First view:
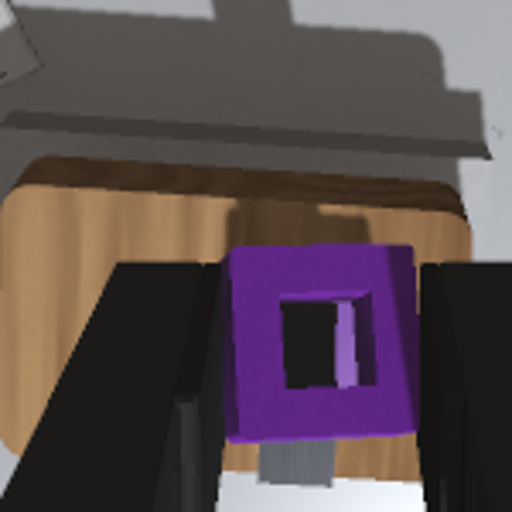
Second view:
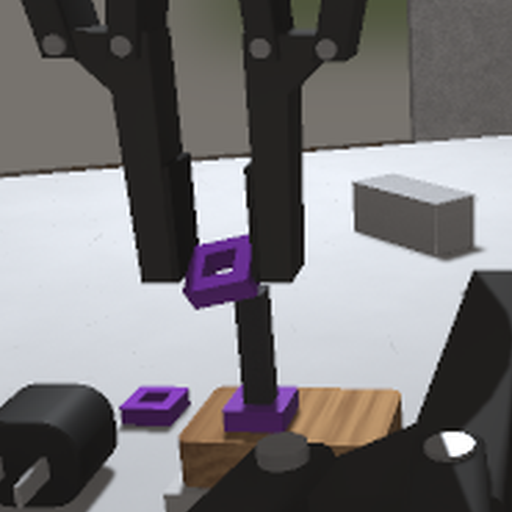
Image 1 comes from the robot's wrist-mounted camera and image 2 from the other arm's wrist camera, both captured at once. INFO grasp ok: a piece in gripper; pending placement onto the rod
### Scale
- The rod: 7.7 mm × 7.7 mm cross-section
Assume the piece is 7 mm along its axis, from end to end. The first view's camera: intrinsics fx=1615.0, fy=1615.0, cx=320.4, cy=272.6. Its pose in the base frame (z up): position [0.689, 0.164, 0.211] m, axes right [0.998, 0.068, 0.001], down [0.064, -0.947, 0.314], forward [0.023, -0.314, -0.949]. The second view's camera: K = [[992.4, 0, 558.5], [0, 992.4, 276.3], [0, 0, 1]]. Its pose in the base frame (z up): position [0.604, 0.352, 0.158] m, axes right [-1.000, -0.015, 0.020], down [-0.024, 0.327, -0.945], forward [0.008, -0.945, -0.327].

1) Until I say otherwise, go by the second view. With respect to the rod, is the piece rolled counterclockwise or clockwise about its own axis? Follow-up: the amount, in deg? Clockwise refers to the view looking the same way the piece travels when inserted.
Counterclockwise, 4°
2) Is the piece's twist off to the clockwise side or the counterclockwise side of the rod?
counterclockwise
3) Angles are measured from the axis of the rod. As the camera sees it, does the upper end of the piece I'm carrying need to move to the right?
Yes
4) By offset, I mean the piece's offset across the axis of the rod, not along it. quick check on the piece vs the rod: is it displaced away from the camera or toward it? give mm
toward the camera, 13 mm
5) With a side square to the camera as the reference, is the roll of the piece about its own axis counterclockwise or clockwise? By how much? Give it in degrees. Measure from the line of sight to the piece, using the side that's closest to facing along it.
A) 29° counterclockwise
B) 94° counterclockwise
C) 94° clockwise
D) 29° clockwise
D
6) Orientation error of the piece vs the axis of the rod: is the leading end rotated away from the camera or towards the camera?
Away
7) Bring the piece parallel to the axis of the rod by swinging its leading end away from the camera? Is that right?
No
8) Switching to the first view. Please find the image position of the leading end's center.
(310, 347)
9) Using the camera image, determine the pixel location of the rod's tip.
(297, 450)
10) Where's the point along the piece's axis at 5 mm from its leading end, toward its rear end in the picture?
(324, 341)
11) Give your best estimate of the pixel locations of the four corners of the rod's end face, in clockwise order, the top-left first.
(261, 412), (338, 417), (332, 487), (256, 483)
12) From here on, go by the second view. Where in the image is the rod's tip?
(251, 289)
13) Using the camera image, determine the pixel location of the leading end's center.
(230, 279)
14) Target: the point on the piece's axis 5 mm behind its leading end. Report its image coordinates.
(221, 266)
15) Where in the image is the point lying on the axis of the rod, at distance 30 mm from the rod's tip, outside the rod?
(242, 183)
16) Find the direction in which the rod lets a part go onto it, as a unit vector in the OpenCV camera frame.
[-0.02, 0.94, 0.33]
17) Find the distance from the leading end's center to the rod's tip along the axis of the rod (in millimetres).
8 mm
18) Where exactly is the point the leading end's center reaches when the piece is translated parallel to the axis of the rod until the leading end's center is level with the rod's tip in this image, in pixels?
(233, 307)
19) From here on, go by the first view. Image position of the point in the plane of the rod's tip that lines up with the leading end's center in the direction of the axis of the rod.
(311, 319)
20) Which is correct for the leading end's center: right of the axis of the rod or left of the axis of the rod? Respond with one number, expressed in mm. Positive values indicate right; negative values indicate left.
1
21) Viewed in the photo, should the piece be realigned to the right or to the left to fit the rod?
Left
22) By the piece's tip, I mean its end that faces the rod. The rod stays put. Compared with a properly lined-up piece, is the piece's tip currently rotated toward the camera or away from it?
The tip is rotated 28° away from the camera.
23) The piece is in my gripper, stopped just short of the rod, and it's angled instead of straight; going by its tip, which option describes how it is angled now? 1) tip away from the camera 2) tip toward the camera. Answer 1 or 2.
1
